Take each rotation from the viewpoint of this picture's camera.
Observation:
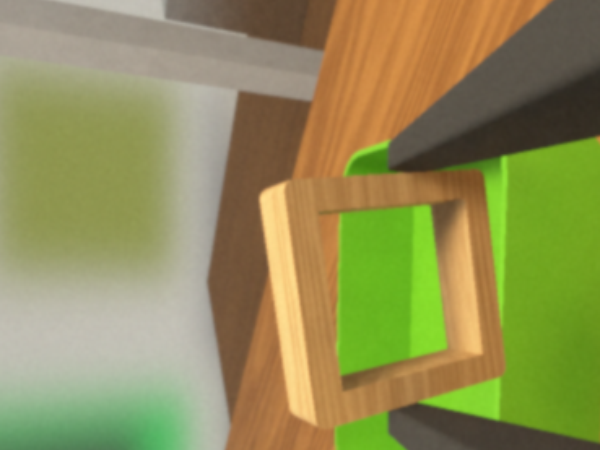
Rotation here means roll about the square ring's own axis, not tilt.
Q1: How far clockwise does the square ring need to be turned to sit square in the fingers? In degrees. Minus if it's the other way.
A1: 8.3
